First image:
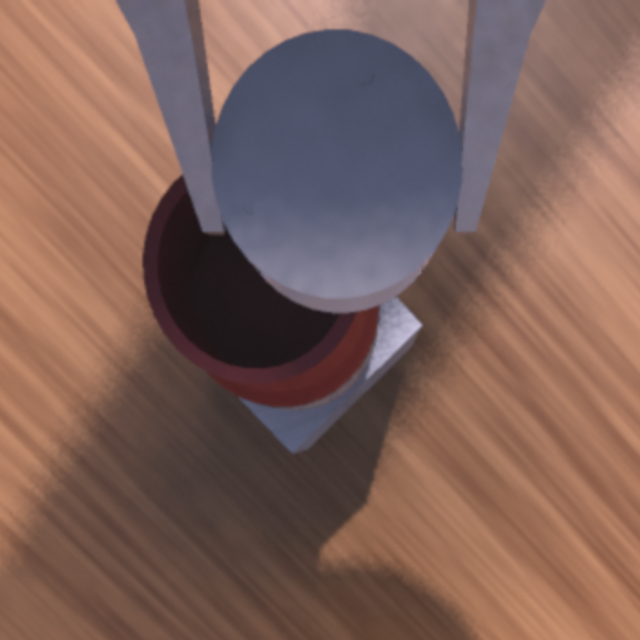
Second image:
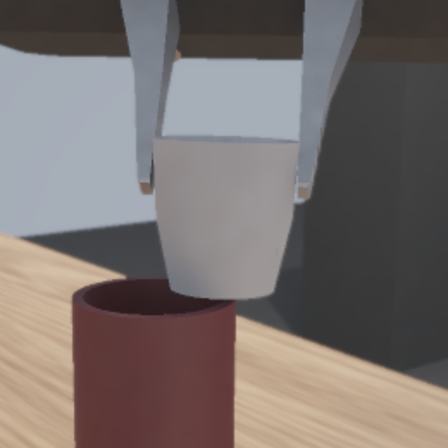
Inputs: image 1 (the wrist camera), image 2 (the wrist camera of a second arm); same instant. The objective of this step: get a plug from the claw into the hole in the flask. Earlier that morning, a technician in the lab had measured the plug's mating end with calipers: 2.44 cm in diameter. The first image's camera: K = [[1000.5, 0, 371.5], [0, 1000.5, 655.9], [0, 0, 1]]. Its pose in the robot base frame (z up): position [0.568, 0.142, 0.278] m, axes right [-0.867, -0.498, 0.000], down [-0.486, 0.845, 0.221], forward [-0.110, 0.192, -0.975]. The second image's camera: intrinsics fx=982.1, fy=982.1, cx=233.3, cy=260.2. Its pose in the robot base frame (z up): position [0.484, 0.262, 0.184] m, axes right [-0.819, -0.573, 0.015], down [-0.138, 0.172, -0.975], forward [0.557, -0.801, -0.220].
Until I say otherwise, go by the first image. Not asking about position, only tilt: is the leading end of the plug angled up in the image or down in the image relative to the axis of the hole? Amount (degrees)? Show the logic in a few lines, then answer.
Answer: Leading end at (342, 231)
20 mm back along its center line: (338, 185)
If it were straight, that would be at (336, 196)
The difference has a component of 10.3 px up in the image
At about 9.88 px/mm, that's 10.3 / 9.88 = 1.0 mm
Its upper end leans asin(1.0 / 20) = 3° that way, so its leading end points down in the image
Answer: Down, 3 degrees

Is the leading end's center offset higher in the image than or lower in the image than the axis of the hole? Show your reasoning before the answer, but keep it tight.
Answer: Leading end at (342, 231), hole at (253, 269)
Gap along the axis ≈ 0.6 mm
Pushed straight in, it lands at (342, 232)
Its miss has a component of 36.7 px up in the image
Scale that way ≈ 8.21 px/mm
Offset = 36.7 / 8.21 = 4.5 mm
Answer: Higher

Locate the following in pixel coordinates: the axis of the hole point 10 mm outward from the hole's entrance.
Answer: (244, 256)

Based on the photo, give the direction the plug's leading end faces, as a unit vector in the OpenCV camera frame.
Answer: [-0.01, -0.17, 0.99]

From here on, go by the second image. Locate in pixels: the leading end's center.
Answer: (222, 288)

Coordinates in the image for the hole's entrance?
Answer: (154, 295)

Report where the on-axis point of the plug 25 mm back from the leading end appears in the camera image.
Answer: (226, 149)

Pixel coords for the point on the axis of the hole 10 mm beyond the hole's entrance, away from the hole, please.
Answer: (154, 240)

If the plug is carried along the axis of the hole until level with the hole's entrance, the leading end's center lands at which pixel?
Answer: (222, 291)
